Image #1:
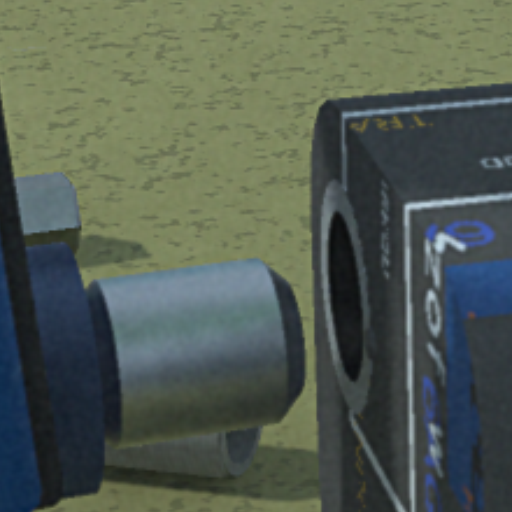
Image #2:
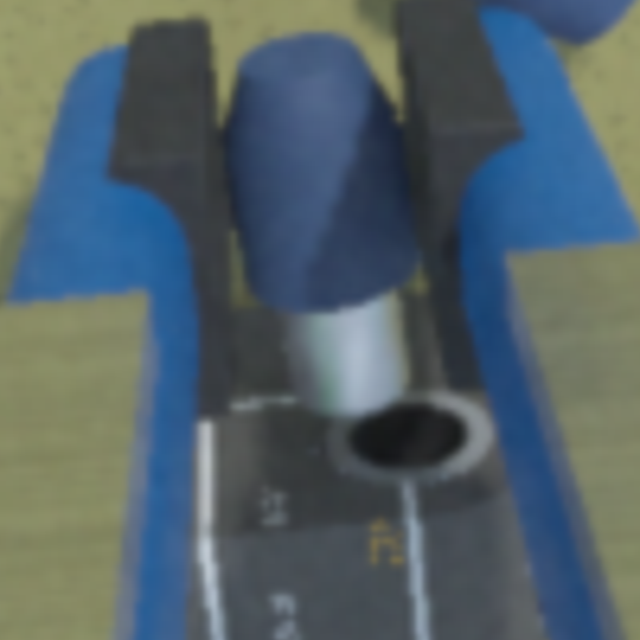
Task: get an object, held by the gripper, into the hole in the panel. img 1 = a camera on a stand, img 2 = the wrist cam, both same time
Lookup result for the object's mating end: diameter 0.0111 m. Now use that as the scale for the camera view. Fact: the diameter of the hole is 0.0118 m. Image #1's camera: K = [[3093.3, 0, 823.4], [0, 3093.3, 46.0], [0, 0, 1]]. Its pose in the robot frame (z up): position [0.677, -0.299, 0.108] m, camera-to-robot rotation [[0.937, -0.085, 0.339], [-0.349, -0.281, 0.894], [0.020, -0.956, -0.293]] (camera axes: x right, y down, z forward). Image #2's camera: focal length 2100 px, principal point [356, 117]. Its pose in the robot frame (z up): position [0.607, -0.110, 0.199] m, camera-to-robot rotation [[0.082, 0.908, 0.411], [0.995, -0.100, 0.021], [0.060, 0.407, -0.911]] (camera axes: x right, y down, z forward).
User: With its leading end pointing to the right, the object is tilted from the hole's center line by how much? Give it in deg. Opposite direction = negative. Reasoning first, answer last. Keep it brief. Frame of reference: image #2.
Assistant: Leading end at [354, 396]
30 mm back along its center line: [306, 110]
If it were straight, that would be at [326, 108]
The difference has a component of 19.7 px to the left
At about 11.26 px/mm, that's 19.7 / 11.26 = 1.7 mm
Its tail end leans asin(1.7 / 30) = 3° that way, so its leading end points to the right
Answer: 3
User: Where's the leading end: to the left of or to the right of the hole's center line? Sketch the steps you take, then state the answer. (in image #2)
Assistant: Leading end at [354, 396], hole at [408, 436]
Gap along the axis ≈ 4.7 mm
Pushed straight in, it lands at [358, 438]
Its miss has a component of 50.6 px to the left
Scale that way ≈ 10.47 px/mm
Offset = 50.6 / 10.47 = 4.8 mm
Answer: left
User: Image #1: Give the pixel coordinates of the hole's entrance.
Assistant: [345, 296]
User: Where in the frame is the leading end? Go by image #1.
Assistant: [291, 337]
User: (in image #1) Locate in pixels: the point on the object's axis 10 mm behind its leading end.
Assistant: [140, 359]
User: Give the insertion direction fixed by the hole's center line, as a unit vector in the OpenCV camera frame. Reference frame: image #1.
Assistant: [0.94, -0.08, 0.34]
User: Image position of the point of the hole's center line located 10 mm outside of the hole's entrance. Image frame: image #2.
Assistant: [401, 345]
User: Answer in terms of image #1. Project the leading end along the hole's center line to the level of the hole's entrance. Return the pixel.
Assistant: [360, 328]
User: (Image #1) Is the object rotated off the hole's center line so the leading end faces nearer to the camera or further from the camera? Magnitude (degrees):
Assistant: 3° further
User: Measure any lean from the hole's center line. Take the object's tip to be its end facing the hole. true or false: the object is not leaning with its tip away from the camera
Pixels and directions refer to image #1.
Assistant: false
